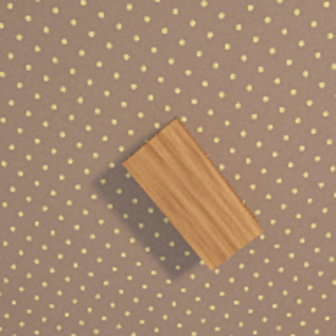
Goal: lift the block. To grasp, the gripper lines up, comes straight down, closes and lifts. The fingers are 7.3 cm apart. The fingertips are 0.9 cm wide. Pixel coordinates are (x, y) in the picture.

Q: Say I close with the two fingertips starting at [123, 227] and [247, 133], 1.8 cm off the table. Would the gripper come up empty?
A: No
